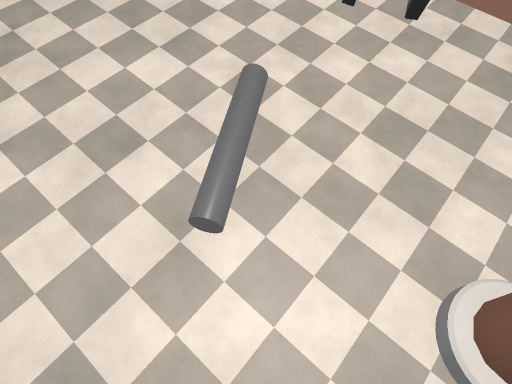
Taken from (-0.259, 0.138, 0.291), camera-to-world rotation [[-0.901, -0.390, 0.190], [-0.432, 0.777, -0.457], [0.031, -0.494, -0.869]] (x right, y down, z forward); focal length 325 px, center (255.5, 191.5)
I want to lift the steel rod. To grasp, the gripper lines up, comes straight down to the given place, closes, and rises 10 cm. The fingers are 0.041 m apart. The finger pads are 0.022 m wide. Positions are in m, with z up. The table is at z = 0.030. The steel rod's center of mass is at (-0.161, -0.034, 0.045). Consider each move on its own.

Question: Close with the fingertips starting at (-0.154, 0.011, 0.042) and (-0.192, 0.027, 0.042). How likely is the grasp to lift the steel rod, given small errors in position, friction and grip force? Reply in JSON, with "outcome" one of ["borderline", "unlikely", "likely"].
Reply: {"outcome": "unlikely"}

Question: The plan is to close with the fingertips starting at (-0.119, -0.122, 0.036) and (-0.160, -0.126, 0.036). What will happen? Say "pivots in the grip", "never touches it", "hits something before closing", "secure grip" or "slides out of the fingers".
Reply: pivots in the grip

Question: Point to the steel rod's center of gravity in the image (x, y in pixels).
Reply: (233, 139)
